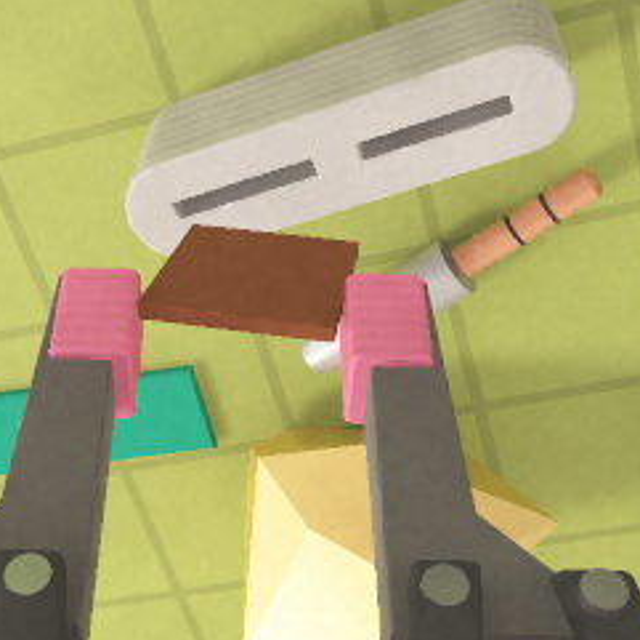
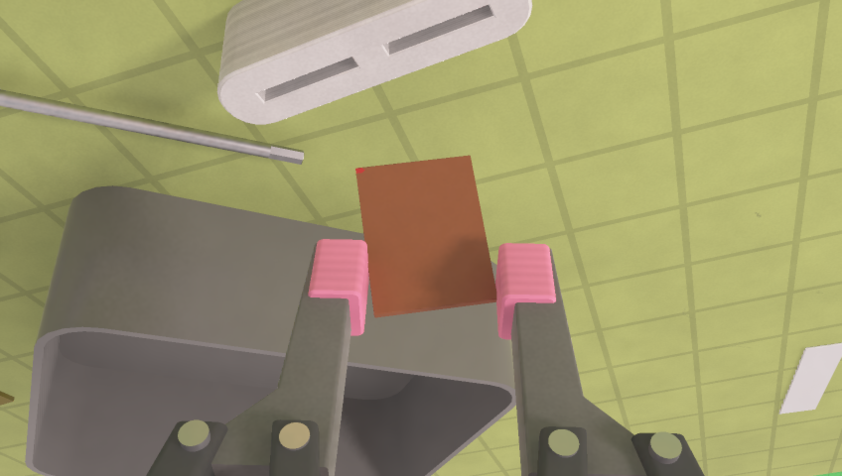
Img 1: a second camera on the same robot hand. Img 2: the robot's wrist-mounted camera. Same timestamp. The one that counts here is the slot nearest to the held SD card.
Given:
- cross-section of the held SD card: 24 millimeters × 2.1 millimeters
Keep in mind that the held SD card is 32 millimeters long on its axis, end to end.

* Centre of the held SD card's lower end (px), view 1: (275, 239)
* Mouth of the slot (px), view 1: (244, 190)
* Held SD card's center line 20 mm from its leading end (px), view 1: (251, 288)
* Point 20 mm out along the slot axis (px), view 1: (232, 252)
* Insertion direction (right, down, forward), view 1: [0.11, -0.53, 0.84]
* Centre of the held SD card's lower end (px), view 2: (413, 163)
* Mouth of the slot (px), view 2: (437, 31)
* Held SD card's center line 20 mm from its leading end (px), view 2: (427, 251)
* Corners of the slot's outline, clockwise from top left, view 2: (383, 45), (488, 5), (493, 16), (389, 55)
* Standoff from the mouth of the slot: 30.4 mm
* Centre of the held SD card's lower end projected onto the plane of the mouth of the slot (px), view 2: (406, 63)
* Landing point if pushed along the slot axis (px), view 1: (288, 144)

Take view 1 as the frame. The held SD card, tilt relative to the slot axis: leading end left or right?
Right

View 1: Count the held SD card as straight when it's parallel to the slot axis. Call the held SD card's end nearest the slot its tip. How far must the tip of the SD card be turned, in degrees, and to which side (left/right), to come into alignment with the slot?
6 degrees, left

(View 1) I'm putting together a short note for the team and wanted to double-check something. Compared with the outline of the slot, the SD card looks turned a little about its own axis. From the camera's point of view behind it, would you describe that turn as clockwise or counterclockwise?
Clockwise

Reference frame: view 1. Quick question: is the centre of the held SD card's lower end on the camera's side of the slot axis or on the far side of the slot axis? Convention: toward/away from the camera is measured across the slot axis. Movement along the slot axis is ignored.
Camera's side

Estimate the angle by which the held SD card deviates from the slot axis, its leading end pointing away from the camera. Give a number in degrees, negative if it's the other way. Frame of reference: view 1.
11

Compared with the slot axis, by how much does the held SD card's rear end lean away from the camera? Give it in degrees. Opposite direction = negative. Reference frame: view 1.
-11

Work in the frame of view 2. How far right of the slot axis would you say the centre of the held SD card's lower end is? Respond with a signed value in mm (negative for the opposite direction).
-7.7

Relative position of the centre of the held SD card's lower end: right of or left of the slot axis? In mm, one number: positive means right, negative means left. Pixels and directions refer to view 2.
-7.7
